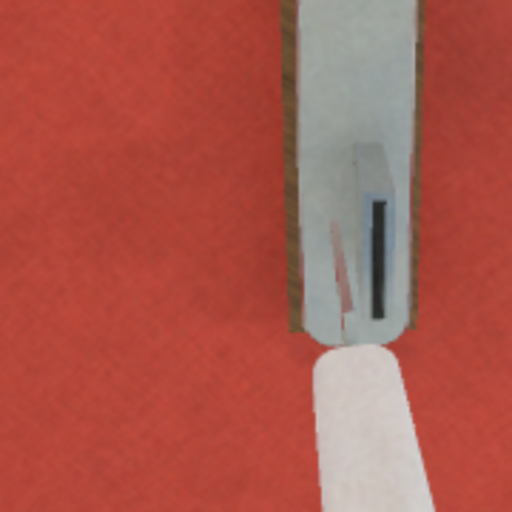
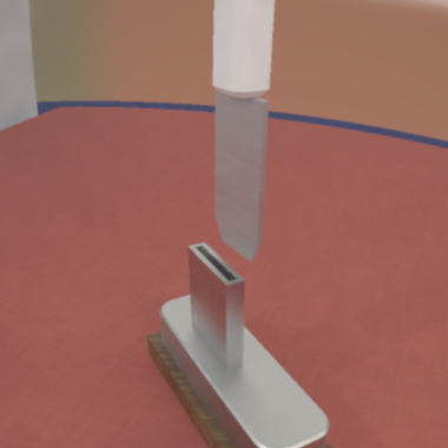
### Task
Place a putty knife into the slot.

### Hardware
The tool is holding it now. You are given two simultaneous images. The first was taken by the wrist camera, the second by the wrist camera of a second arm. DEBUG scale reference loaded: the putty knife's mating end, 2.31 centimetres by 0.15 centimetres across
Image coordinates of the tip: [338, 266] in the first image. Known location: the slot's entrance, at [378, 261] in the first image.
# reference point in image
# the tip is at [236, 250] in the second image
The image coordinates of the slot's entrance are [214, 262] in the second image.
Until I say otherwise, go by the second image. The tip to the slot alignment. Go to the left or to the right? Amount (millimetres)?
Left, 6.9 mm

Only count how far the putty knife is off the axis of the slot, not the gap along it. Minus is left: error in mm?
6.9 mm

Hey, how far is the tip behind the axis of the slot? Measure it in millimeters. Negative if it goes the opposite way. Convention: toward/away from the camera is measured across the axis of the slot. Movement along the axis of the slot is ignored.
3.4

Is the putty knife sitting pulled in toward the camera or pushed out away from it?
Pushed out away from the camera, 3.4 mm.

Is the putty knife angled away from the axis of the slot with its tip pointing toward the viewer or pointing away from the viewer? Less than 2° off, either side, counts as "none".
Away

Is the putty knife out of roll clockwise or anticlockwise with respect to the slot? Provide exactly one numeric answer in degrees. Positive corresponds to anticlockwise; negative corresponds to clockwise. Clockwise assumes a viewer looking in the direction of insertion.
5

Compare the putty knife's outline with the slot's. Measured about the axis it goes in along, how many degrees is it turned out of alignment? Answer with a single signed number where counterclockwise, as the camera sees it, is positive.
+5 degrees
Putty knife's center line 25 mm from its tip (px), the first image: [346, 319]
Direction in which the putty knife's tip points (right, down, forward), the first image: [-0.11, -0.48, 0.87]
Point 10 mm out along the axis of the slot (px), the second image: [214, 233]
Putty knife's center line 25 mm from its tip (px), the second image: [238, 175]
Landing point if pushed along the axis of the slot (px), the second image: [236, 256]
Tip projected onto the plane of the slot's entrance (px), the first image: [337, 261]

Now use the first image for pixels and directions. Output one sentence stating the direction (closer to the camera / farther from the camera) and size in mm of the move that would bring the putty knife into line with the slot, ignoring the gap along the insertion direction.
Move it 1.0 mm farther from the camera.

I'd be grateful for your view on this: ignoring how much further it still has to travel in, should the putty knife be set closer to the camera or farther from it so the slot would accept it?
farther
